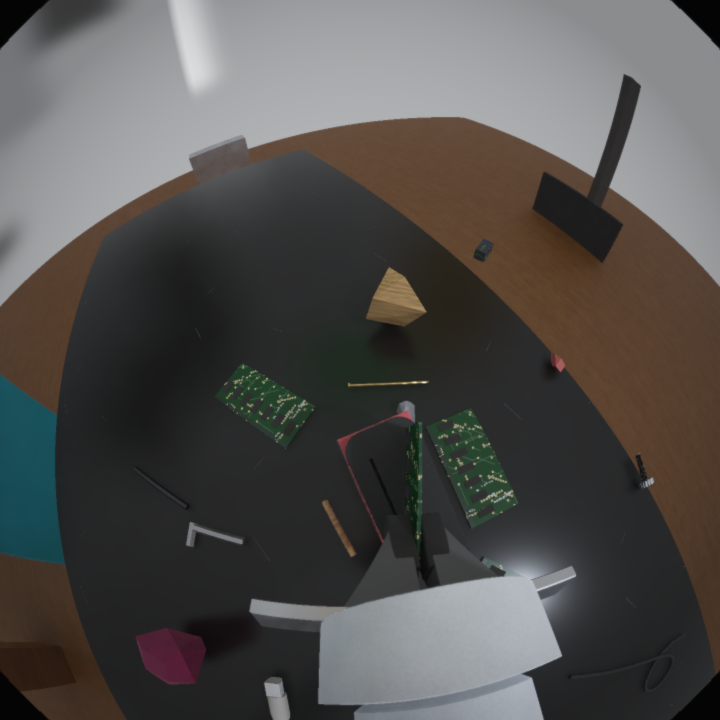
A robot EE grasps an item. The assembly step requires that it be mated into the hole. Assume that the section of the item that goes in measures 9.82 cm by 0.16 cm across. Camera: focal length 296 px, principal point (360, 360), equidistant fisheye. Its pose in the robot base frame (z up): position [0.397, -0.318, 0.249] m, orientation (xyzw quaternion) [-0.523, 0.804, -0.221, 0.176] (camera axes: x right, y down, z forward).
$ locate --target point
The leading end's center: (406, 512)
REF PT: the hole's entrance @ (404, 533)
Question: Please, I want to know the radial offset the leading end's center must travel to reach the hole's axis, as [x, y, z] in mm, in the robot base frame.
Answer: [-11.4, 5.9, -3.7]
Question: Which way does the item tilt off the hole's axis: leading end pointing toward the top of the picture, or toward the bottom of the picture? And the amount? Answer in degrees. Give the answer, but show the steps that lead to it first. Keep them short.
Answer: Leading end at (406, 512)
30 mm back along its center line: (413, 526)
If it were straight, that would be at (420, 526)
The difference has a component of 0.0 px toward the top of the picture
At about 1.95 px/mm, that's 0.0 / 1.95 = 0.0 mm
Its rear end leans asin(0.0 / 30) = 0° that way
Final answer: 0°
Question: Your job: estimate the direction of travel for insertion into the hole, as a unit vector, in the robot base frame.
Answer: [0.31, 0.00, -0.95]
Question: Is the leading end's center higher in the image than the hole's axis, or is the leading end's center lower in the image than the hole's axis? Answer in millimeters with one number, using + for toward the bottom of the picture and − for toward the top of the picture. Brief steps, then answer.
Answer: Leading end at (406, 512), hole at (404, 533)
Gap along the axis ≈ 1.2 mm
Pushed straight in, it lands at (405, 512)
Its miss has a component of 21.5 px toward the top of the picture
Scale that way ≈ 1.61 px/mm
Offset = 21.5 / 1.61 = 13.4 mm
Final answer: -13.4
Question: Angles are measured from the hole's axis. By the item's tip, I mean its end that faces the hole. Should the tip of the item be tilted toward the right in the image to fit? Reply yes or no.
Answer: no
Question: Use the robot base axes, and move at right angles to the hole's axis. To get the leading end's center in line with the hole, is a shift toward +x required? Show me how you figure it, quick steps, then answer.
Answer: Move to the right ≈ -0.8 mm, along [-0.37, -0.92, -0.12]
Move toward the bottom of the picture ≈ 13.3 mm, along [-0.88, 0.39, -0.28]
x: -0.8 × -0.37 + 13.3 × -0.88 = -11.4 mm
Final answer: no
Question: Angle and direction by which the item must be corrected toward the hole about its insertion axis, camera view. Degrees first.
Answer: 24° counterclockwise
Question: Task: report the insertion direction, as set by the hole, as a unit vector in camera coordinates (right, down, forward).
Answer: [-0.07, 0.28, 0.96]
